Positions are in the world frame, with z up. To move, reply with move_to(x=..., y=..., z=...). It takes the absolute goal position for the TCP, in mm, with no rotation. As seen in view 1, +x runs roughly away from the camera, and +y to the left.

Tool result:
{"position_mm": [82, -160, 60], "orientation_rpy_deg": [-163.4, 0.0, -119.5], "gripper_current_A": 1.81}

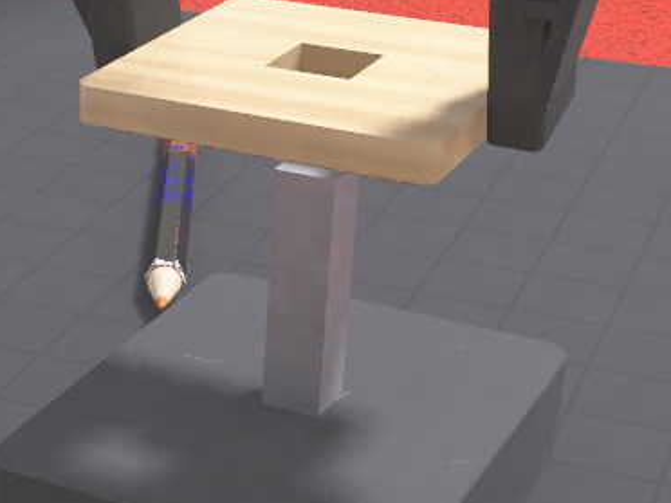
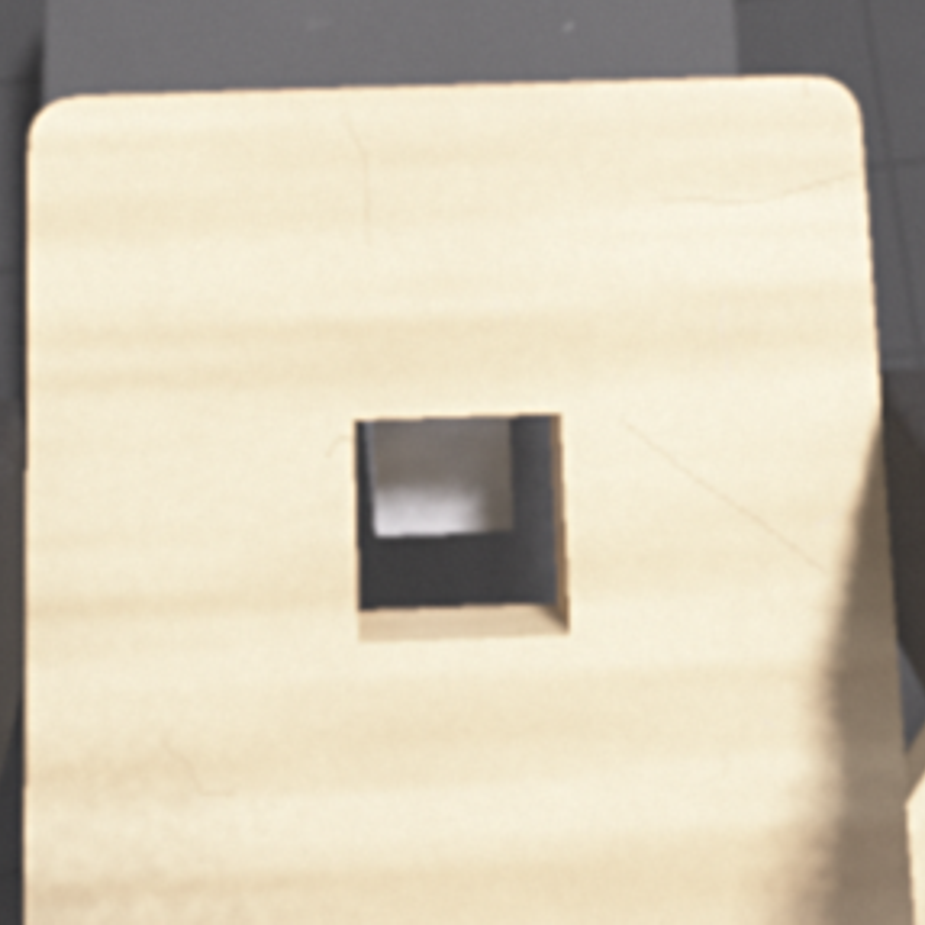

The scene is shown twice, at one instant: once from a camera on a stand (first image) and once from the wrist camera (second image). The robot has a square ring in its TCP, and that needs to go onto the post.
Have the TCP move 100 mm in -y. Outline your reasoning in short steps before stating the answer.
Now at [82, -160, 60]
Move by [0, -100, 0]
x: 82 + 0 = 82
y: -160 - 100 = -260
z: 60 + 0 = 60
Final answer: move_to(x=82, y=-260, z=60)
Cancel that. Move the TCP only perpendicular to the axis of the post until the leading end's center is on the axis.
move_to(x=82, y=-160, z=60)
